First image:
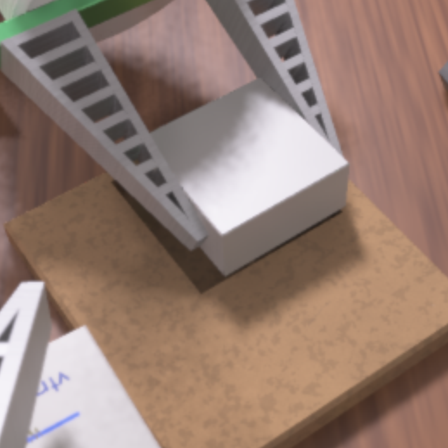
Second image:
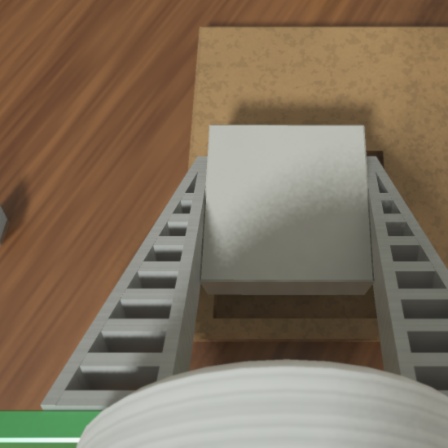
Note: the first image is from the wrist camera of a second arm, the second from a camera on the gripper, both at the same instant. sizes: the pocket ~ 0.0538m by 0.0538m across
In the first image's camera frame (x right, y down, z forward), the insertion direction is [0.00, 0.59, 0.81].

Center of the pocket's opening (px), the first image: [225, 196]
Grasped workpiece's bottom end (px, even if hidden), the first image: [244, 194]
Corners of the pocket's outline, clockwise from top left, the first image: [110, 181], [245, 112], [342, 212], [201, 294]
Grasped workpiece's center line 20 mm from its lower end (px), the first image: [242, 152]
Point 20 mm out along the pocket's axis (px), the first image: [223, 155]
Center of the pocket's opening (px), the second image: [303, 229]
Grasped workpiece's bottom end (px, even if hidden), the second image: [286, 219]
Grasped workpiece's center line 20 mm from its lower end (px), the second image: [286, 199]
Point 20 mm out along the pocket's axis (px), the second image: [305, 209]
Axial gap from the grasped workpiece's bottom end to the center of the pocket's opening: 0.5 mm
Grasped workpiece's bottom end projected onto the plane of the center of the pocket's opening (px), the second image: [286, 220]
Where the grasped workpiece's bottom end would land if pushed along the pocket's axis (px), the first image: [244, 195]

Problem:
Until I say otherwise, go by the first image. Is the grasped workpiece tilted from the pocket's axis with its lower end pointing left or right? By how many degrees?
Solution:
Right, 0.6°

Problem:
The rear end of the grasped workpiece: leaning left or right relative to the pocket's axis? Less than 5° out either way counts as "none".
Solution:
none

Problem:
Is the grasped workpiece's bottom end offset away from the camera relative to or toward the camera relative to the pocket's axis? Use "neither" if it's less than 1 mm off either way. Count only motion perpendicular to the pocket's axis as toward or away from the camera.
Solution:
neither

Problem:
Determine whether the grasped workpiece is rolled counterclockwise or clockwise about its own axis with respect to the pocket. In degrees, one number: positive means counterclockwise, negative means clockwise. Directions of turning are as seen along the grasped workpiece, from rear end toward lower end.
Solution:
0.0

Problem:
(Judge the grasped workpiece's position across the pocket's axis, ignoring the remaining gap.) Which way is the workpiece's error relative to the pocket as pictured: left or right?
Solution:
Right

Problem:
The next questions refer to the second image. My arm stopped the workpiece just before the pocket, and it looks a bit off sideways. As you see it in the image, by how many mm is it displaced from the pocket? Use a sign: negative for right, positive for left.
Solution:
+5.5 mm
